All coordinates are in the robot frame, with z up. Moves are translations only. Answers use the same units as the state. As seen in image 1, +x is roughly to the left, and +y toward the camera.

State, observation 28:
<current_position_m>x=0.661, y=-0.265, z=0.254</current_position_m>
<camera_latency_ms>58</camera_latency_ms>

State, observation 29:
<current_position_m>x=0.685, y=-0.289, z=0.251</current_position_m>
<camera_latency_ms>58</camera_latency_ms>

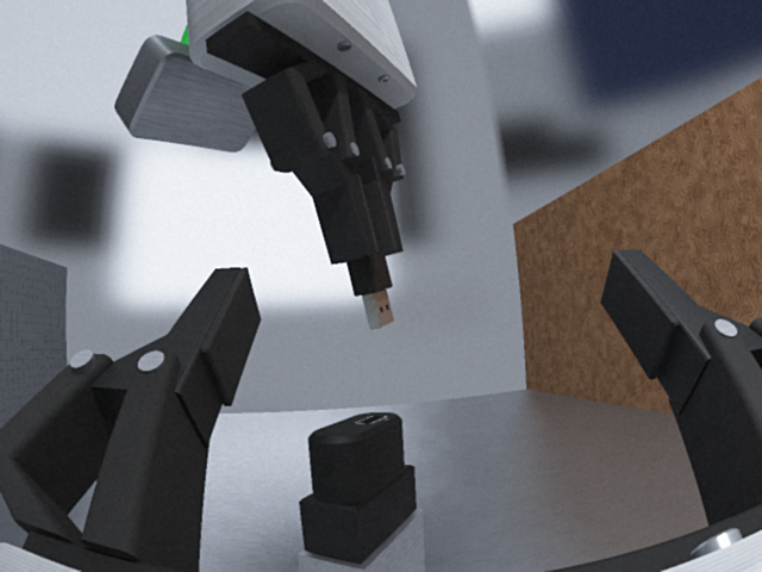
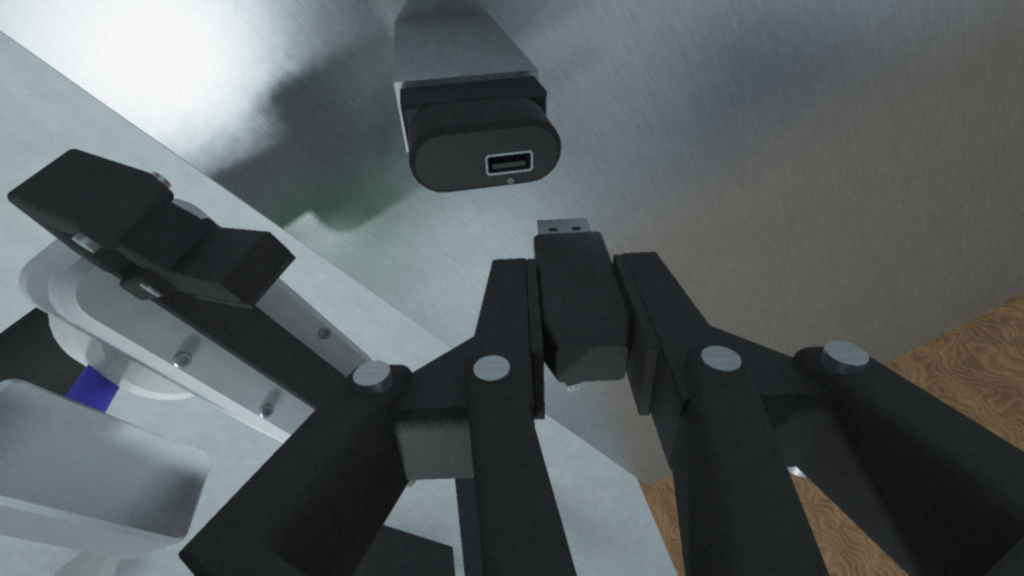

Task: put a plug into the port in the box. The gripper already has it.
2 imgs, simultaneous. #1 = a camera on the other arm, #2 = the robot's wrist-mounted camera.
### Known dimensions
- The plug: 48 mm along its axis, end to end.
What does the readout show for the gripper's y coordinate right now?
-0.289

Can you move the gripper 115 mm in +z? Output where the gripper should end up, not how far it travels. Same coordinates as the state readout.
x=0.685, y=-0.289, z=0.366

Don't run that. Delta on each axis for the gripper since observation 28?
x=0.024, y=-0.024, z=-0.003
